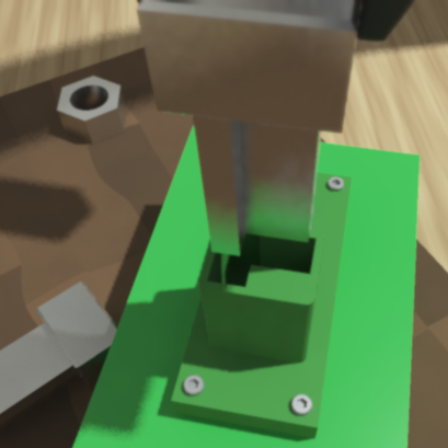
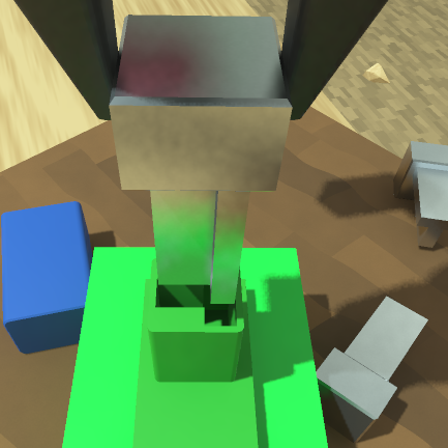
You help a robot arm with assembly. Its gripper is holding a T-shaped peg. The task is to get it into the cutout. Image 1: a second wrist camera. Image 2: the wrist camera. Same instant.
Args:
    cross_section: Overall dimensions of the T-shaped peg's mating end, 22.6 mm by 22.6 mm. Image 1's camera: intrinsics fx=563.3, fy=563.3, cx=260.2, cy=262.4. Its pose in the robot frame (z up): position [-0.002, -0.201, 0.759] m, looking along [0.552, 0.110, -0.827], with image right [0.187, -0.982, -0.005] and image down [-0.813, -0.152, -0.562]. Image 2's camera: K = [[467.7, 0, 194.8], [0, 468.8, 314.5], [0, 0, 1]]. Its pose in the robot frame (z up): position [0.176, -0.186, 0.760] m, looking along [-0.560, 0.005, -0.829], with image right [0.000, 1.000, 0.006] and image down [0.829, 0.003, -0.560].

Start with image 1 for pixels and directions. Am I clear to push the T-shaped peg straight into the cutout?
Yes. It's lined up and straight, so slide it straight in.
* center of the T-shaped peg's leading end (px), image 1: (266, 222)
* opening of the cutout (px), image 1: (265, 248)
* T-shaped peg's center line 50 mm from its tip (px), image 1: (265, 47)
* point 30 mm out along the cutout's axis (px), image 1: (265, 170)
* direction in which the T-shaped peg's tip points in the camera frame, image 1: [0.01, 0.56, 0.83]
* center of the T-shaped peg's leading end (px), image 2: (195, 273)
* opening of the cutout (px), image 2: (195, 292)
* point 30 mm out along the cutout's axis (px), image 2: (196, 226)
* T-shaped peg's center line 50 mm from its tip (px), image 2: (198, 128)
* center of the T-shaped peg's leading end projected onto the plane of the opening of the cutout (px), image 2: (195, 294)
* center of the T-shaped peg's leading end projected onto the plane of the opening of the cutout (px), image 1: (265, 246)
